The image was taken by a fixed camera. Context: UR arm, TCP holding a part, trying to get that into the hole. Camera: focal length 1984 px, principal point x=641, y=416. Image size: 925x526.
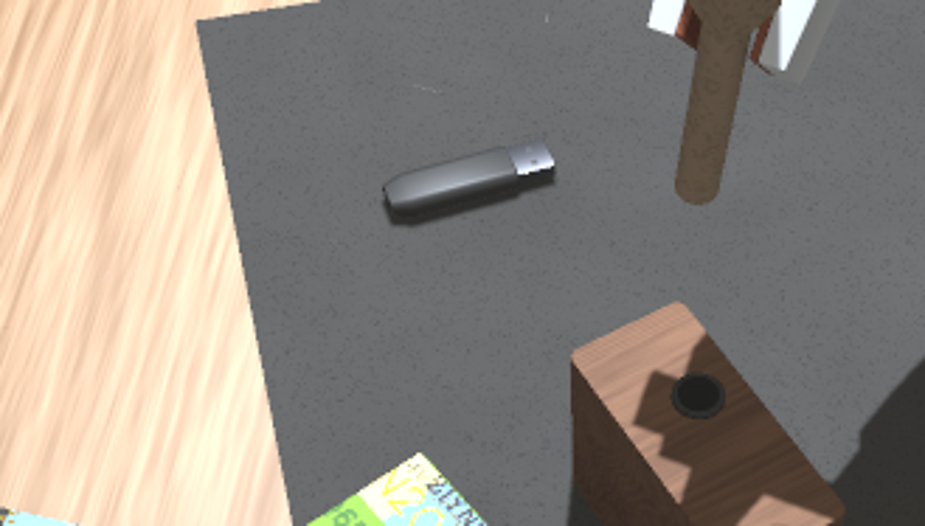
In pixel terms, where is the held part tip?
x=696, y=185
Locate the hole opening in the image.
x=698, y=393
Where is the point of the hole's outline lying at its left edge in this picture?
x=677, y=392
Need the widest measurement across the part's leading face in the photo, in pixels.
45 px
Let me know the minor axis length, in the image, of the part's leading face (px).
38 px
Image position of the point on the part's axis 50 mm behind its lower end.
x=722, y=49
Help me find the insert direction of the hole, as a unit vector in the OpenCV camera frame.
[-0.03, 0.57, 0.82]
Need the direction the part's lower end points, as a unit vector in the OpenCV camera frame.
[-0.07, 0.41, 0.91]
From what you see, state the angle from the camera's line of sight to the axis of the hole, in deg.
36 deg
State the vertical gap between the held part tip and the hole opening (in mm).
77.1 mm
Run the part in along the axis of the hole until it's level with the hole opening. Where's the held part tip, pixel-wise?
x=680, y=395
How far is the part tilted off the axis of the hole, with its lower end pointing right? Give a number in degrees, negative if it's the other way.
-3
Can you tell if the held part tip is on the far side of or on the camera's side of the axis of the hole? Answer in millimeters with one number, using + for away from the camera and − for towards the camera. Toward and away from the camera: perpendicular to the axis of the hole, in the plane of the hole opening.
-0.9
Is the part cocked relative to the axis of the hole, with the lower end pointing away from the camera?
Yes
